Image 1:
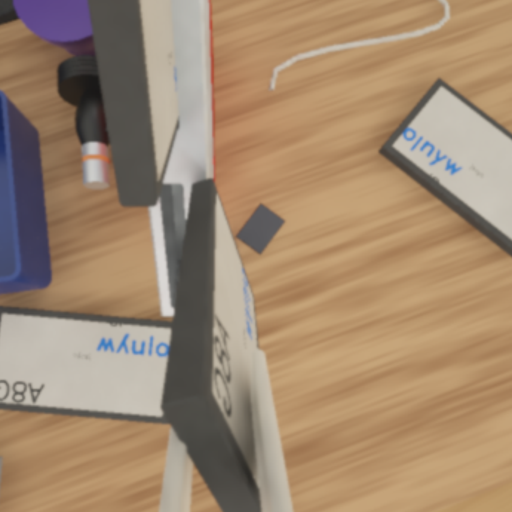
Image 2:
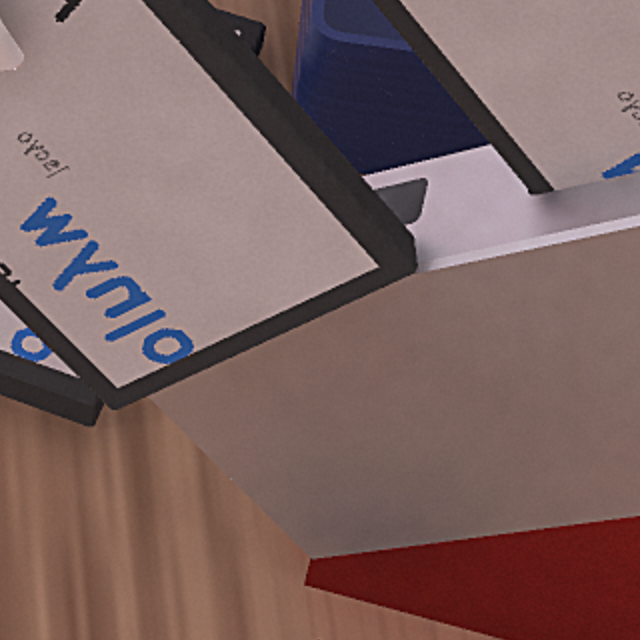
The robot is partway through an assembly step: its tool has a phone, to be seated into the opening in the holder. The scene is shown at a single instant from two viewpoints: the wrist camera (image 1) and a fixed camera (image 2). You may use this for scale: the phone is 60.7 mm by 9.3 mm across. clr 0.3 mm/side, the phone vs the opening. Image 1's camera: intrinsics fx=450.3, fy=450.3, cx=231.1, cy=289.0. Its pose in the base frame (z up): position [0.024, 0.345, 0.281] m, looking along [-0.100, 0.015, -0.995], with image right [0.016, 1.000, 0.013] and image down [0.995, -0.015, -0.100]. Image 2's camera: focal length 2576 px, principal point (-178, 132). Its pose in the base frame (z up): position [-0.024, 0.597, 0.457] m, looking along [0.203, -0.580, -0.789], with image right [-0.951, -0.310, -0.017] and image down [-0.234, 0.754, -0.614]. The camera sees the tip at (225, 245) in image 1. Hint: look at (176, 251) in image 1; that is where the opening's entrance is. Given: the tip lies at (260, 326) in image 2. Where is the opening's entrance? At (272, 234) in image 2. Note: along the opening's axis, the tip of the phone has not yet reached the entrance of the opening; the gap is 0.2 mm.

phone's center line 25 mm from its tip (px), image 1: (225, 277)
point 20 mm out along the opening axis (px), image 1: (172, 276)
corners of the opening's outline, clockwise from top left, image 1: (157, 183), (183, 182), (191, 308), (170, 308)
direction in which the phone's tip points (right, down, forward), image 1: [-0.02, -0.57, 0.82]
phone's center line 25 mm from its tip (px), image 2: (176, 237)
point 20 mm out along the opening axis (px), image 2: (208, 164)
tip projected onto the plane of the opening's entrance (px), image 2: (260, 327)
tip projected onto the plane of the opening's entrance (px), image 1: (225, 244)

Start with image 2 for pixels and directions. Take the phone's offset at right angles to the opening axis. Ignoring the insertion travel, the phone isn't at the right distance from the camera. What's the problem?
It's too close to the camera.

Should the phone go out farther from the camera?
Yes

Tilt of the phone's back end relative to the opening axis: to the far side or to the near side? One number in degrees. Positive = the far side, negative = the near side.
0

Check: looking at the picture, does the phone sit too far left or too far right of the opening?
Too far left

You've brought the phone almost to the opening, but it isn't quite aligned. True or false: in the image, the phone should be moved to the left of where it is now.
False

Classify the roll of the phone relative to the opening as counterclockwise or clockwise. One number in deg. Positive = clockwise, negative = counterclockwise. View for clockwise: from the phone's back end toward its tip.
-17

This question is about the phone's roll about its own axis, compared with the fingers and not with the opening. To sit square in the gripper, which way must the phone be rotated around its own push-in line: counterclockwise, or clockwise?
It must be rotated clockwise, by 17 degrees.

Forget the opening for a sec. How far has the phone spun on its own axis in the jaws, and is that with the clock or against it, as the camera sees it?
17 degrees against the clock

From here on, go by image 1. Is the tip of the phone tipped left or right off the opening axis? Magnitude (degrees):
0°
